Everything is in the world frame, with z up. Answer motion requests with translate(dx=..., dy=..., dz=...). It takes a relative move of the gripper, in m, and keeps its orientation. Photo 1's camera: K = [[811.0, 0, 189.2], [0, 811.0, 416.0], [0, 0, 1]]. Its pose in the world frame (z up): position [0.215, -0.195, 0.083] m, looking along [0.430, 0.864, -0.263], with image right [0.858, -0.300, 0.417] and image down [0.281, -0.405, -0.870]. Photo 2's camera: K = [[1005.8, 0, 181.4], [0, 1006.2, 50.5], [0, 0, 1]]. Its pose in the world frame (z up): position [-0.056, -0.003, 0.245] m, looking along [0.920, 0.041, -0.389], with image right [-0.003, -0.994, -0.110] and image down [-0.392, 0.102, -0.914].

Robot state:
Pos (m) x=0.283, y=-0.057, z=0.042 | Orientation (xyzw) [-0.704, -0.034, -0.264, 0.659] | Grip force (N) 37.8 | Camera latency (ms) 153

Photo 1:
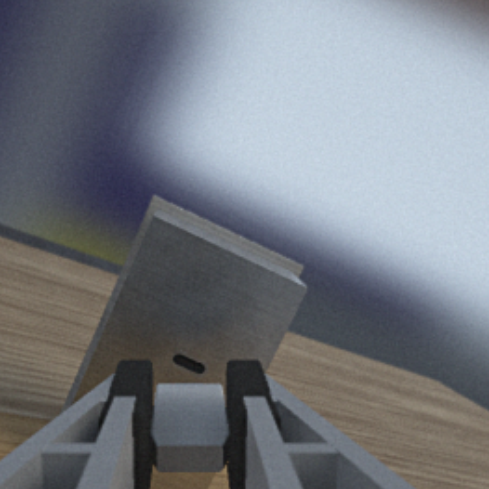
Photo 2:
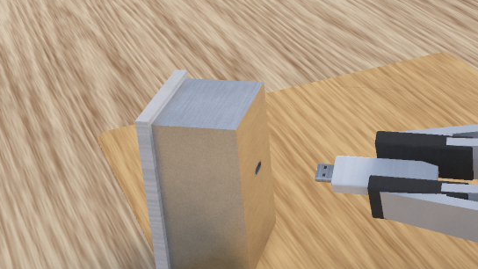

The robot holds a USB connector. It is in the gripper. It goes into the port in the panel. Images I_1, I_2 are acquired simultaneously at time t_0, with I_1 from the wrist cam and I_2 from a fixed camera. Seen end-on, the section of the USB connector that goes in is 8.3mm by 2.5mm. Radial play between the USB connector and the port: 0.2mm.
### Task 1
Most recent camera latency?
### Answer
153 ms
